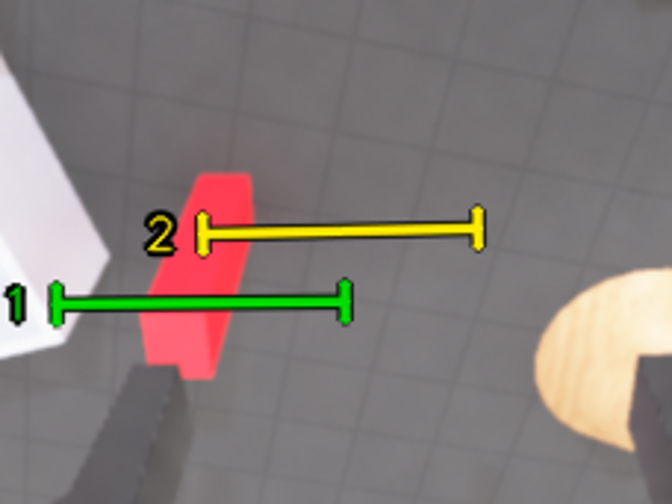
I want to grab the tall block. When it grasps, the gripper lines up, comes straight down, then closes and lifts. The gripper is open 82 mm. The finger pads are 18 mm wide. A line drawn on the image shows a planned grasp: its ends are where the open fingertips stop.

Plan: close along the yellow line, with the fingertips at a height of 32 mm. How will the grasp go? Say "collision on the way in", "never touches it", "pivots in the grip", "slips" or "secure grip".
collision on the way in
